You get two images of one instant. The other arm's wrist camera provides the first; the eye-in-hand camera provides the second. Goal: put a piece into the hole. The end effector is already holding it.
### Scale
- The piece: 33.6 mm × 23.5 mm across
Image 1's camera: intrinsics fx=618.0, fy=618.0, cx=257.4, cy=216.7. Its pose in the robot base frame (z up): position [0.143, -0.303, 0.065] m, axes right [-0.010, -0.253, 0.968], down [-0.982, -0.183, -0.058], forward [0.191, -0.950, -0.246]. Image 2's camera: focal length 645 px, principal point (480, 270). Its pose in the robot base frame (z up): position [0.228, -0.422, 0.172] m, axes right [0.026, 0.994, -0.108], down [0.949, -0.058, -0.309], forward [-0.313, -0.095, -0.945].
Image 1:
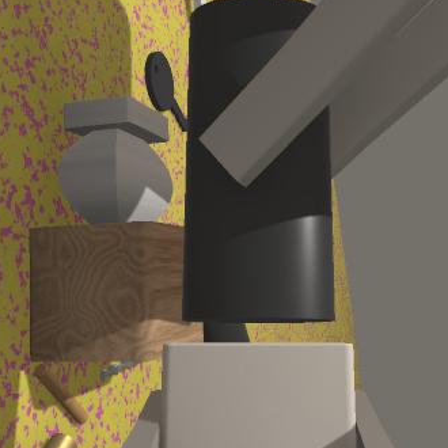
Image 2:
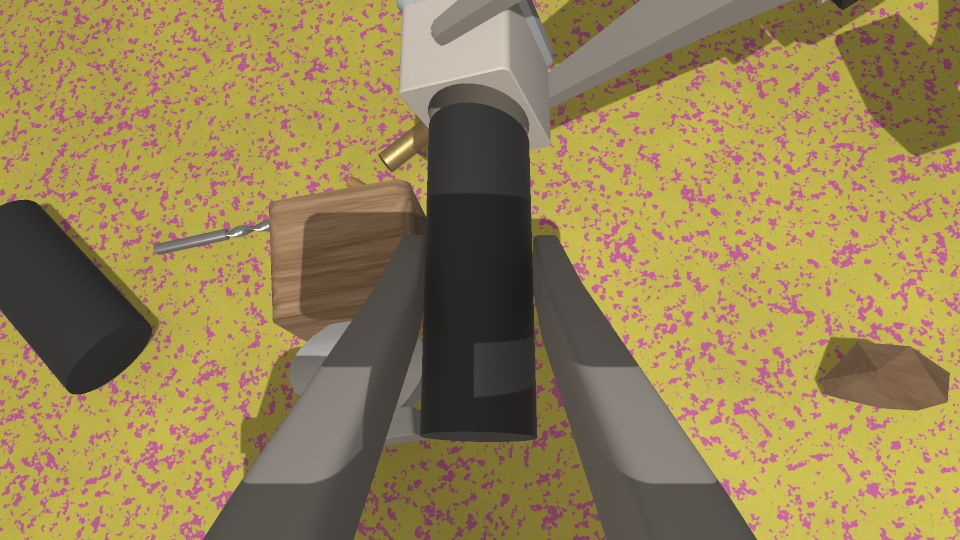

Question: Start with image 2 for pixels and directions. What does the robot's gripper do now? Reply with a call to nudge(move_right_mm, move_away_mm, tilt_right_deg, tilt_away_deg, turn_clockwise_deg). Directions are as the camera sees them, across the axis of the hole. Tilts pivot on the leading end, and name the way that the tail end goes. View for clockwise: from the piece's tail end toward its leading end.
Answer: nudge(-0.1, 0.1, 0, 0, 0)

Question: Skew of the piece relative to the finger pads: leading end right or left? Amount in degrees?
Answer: 0°

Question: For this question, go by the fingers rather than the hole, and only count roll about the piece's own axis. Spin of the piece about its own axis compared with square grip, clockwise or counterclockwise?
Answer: Counterclockwise
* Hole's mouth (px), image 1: (257, 344)
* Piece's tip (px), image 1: (258, 320)
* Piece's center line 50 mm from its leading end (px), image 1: (258, 106)
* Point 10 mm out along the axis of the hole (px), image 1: (257, 297)
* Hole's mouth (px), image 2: (479, 121)
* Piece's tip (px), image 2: (480, 138)
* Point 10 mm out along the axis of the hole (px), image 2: (479, 157)
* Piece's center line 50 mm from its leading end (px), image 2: (480, 336)
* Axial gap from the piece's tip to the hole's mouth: 5.0 mm
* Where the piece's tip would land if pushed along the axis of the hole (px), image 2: (480, 121)
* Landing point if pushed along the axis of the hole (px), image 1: (258, 344)
